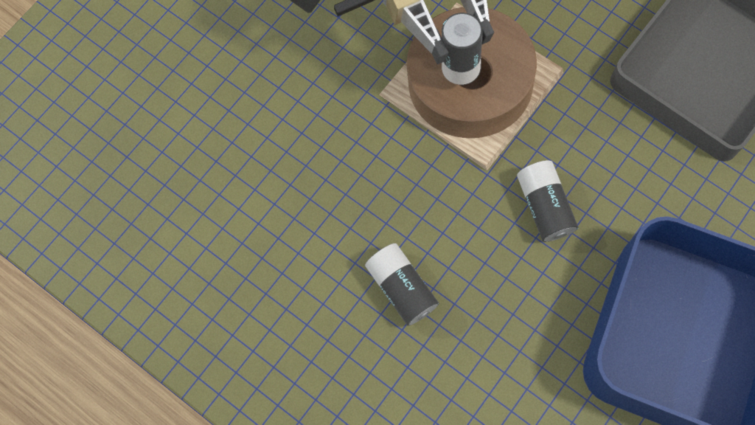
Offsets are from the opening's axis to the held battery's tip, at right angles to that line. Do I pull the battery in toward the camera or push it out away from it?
Push it out away from the camera, 4 mm.
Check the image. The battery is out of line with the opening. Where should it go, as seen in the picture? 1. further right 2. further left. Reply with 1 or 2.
1
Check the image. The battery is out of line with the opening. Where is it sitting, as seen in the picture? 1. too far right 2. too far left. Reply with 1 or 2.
2
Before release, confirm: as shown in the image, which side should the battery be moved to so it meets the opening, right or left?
Right
